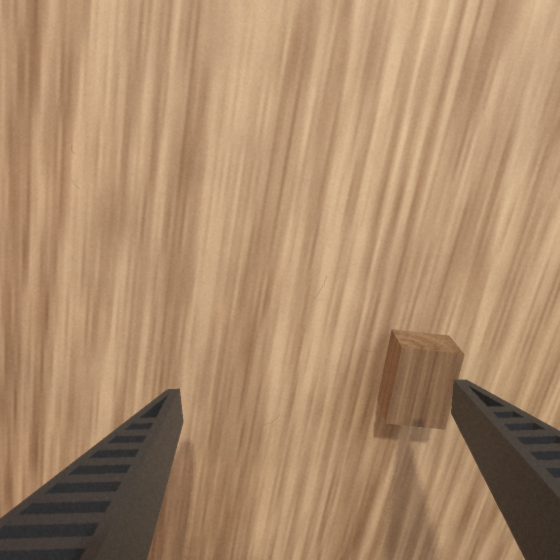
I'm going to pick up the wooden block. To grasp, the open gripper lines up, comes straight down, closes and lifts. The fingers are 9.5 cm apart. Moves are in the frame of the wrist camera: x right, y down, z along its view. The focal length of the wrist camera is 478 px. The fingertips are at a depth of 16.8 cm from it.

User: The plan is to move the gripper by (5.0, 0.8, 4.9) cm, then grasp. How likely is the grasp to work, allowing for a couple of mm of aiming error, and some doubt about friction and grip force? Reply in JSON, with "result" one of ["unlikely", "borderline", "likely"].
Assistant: {"result": "likely"}

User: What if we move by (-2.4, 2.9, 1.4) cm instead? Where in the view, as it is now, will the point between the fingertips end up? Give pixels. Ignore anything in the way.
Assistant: (251, 469)

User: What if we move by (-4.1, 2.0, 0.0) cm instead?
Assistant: (201, 457)

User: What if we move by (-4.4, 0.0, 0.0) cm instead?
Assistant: (191, 401)

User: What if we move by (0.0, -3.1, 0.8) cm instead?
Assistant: (314, 310)
